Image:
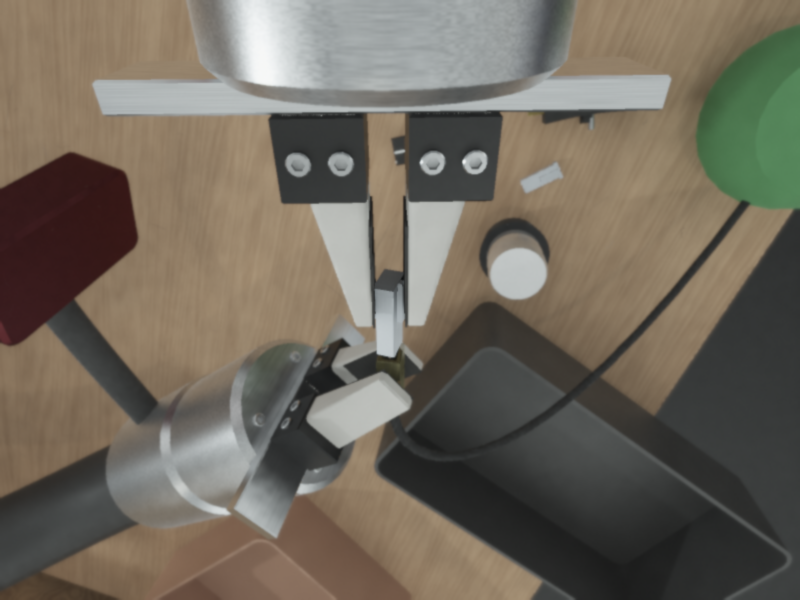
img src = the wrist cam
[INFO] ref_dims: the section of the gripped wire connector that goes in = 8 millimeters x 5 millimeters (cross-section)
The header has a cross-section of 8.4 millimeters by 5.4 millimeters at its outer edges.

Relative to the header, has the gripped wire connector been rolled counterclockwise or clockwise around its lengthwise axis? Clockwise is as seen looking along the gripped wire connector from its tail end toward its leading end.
Clockwise
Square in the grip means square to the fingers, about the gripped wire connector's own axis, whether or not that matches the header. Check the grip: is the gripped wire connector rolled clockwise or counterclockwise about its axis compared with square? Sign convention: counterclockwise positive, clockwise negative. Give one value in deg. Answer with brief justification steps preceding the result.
Across its leading end, its midline runs from (381, 345) to (398, 348)
Square in the fingers, that would run from (381, 347) to (399, 347)
So it's rolled about 19° clockwise
Final answer: -19
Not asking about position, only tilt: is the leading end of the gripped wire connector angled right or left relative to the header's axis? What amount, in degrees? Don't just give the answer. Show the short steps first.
Leading end at (390, 347)
20 mm back along its center line: (388, 287)
If it were straight, that would be at (388, 287)
The difference has a component of 0.0 px left
At about 3.96 px/mm, that's 0.0 / 3.96 = 0.0 mm
Its tail end leans asin(0.0 / 20) = 0° that way
Final answer: 0 deg
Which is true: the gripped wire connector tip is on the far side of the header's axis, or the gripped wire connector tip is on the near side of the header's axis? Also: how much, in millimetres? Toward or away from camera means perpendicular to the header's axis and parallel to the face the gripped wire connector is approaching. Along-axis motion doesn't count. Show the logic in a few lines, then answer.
Leading end at (390, 347), header at (390, 351)
Gap along the axis ≈ 23.9 mm
Pushed straight in, it lands at (391, 406)
Its miss has a component of 54.5 px to the near side
Scale that way ≈ 2.17 px/mm
Offset = 54.5 / 2.17 = 25.1 mm
Final answer: Near side, 25.1 mm
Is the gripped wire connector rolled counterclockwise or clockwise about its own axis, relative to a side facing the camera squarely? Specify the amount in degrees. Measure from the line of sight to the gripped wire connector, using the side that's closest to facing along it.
Clockwise, 19 deg
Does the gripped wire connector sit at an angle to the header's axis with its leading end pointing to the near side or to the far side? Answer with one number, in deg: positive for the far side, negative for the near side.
0
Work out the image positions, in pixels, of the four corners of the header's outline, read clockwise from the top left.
(385, 343), (400, 344), (396, 360), (380, 358)
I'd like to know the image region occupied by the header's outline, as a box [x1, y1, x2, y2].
[380, 343, 400, 360]
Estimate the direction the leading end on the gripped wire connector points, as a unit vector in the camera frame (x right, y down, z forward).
[0.00, 0.81, 0.58]
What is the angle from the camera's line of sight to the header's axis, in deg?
49 deg
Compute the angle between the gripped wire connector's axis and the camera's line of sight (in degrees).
49 deg
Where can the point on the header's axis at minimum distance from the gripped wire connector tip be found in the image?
(389, 295)
